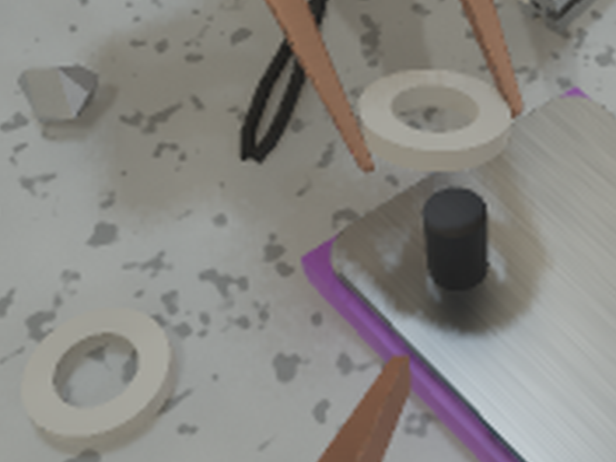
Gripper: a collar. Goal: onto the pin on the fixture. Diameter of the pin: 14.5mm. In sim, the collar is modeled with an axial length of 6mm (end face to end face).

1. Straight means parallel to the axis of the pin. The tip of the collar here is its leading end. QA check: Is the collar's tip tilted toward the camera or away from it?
The tip is tilted 14° toward the camera.
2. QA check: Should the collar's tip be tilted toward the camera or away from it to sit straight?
The tip should be tilted 14° away from the camera.
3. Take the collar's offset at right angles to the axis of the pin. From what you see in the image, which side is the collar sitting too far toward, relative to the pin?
The left
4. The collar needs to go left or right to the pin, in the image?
Right
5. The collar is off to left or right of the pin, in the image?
Left
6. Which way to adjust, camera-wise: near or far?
Near.
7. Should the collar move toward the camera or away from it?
toward
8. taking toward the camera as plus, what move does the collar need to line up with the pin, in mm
+11.5 mm
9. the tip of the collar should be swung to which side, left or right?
right
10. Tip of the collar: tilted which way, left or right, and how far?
6° to the left
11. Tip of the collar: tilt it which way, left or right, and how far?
6° to the right
